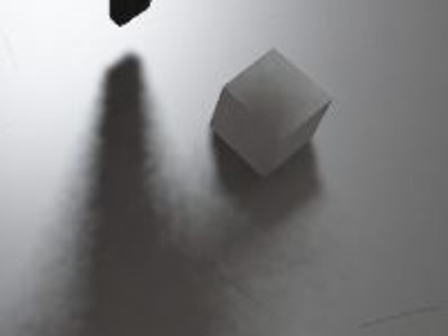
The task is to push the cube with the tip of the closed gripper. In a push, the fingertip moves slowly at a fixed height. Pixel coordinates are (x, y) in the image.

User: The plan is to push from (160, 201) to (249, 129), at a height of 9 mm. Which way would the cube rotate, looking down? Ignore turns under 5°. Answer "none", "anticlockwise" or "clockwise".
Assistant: none

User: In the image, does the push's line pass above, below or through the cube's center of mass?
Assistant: Through it

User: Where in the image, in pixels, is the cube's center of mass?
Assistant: (268, 112)

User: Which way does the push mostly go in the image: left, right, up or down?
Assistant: right
